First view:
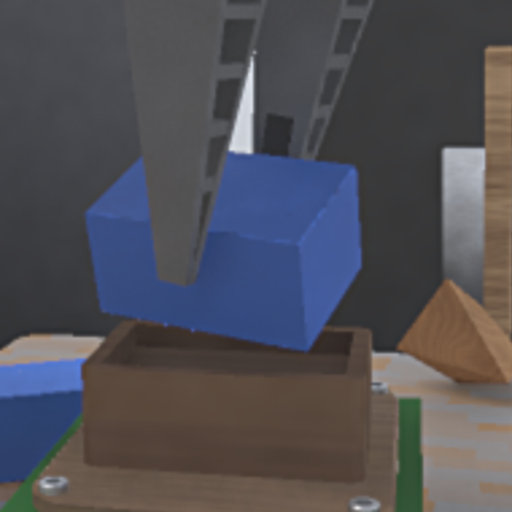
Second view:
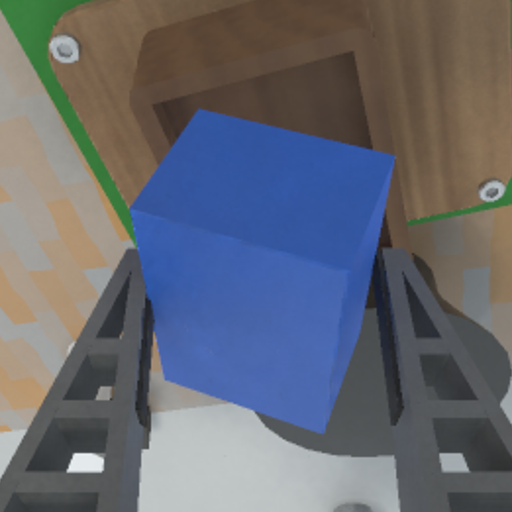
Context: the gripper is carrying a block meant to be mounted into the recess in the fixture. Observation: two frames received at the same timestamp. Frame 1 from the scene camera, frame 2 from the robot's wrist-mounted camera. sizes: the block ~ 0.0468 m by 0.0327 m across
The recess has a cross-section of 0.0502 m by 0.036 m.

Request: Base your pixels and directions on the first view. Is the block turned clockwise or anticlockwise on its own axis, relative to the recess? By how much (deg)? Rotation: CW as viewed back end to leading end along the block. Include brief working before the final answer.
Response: Across its leading end, its midline runs from (135,273) to (335,308)
Matched to the recess, that would run from (125,289) to (342,290)
So it's rolled about 17° clockwise
=> Clockwise, 17°
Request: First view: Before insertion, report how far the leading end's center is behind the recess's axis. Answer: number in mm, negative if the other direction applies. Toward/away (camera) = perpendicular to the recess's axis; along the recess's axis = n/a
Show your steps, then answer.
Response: The first view: leading end at (231,289), recess at (232,347)
The second view: leading end at (289,232), recess at (285,189)
Let g be the gap along the axis, d the offset away from the first view's camera, and s the offset to the right in the first view
s ≈ 0.0 mm
In the first view it looks 12.2 mm out along the axis: 0.97 g + 0.25 d = 12.2
In the second view it looks 0.3 mm across the axis (right is positive): 0.94 d + 0.35 s = 0.3
Solving: g = 12.5 mm, d = 0.3 mm
=> 0.3
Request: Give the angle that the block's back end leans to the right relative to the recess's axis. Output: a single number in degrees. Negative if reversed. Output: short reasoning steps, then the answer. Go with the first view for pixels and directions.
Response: Leading end at (231,289)
20 mm back along its center line: (222,209)
If it were straight, that would be at (230,198)
The difference has a component of 7.5 px to the left
At about 4.76 px/mm, that's 7.5 / 4.76 = 1.6 mm
Its back end leans asin(1.6 / 20) = 5° that way, so its leading end points to the right
=> -5
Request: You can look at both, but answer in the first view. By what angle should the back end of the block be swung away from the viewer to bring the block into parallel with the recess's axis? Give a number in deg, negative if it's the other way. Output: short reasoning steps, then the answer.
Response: If it were straight, the block would be seen about 78° from end-on
It's seen about 57° from end-on
Its back end leans 78 - 57 = 21° toward the viewer, so its leading end points away from the viewer
=> 21
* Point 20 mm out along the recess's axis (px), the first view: (230,256)
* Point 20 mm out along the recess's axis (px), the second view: (288,261)
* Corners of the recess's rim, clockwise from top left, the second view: (151,104), (353,50), (394,258), (235,290)
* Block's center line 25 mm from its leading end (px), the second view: (238,336)
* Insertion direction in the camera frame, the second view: [0.01, -0.74, 0.68]
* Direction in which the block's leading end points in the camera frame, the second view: [0.37, -0.73, 0.57]
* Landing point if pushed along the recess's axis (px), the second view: (286,189)
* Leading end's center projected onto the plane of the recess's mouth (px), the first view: (232,346)
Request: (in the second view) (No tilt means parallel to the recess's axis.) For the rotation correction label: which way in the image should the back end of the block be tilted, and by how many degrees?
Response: Right, 21°
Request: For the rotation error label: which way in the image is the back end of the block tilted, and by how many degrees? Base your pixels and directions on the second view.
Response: Left, 21°
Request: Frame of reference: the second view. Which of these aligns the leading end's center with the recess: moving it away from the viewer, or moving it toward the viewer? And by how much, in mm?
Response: Away, 0.1 mm
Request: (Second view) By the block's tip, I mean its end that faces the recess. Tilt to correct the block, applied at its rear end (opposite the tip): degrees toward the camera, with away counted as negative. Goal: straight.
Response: 3°
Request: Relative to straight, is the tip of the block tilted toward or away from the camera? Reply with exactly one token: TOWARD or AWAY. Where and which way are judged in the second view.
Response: TOWARD
